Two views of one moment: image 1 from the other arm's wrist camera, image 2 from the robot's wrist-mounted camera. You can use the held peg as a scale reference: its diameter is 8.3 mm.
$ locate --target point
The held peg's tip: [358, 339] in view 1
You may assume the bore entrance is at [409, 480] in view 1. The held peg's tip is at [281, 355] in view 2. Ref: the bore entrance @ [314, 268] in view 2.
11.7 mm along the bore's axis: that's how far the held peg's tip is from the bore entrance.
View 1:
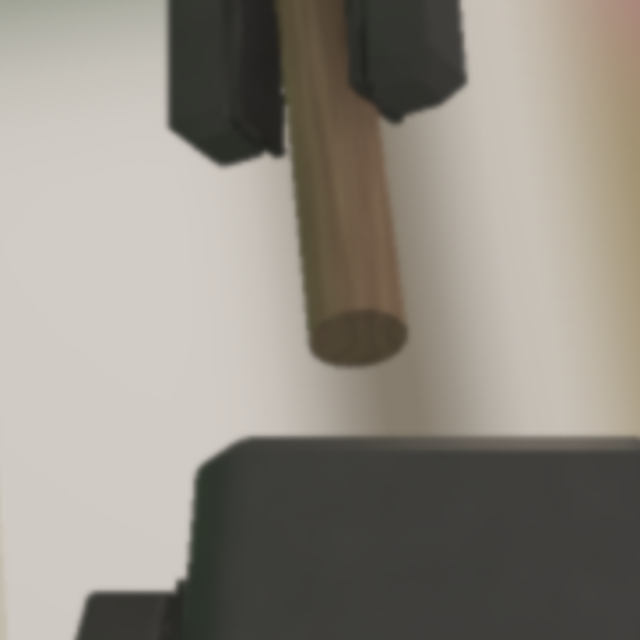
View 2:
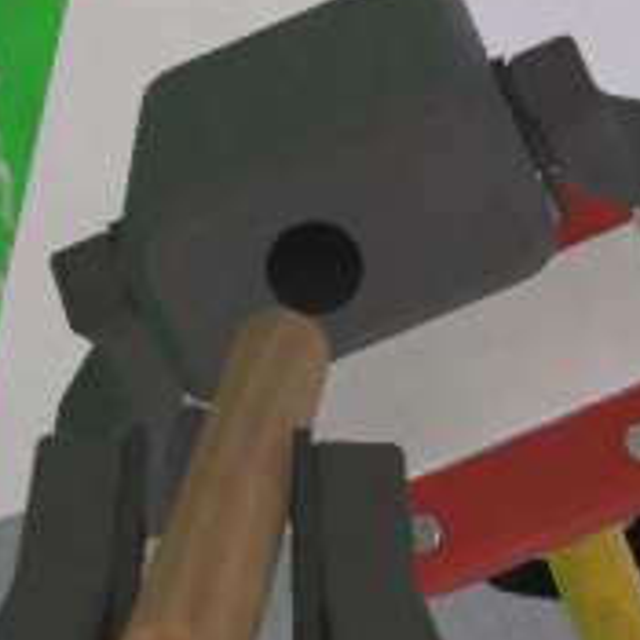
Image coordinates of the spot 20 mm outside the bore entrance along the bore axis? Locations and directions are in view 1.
[411, 267]
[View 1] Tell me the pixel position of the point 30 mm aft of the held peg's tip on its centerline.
[327, 68]
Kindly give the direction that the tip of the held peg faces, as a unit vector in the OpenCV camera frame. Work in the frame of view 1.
[0.12, 0.70, -0.70]
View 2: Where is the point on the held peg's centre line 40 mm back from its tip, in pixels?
[211, 575]
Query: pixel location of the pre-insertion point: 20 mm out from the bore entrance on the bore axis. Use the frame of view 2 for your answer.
[321, 353]
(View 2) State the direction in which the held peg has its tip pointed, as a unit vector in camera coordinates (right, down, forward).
[0.13, -0.12, 0.98]
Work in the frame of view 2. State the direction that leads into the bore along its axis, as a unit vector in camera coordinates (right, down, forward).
[0.00, -0.12, 0.99]
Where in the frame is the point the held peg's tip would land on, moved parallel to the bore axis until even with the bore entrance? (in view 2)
[279, 306]
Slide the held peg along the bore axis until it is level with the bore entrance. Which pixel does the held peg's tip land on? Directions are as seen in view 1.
[354, 468]
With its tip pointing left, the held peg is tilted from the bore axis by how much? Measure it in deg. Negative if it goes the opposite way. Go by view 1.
-6.9
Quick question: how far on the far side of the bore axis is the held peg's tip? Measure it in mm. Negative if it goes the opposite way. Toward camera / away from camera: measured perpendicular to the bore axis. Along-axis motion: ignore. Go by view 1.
-1.8
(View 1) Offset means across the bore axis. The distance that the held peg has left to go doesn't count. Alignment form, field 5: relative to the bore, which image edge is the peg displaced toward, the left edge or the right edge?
Left edge
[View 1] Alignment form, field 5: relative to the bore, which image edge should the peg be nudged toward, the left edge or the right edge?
Right edge
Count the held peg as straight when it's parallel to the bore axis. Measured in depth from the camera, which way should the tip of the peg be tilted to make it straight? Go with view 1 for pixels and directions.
Away from the camera
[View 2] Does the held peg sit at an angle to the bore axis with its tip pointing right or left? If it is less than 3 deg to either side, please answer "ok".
right
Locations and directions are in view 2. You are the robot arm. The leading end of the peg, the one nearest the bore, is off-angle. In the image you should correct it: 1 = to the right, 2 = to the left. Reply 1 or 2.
2
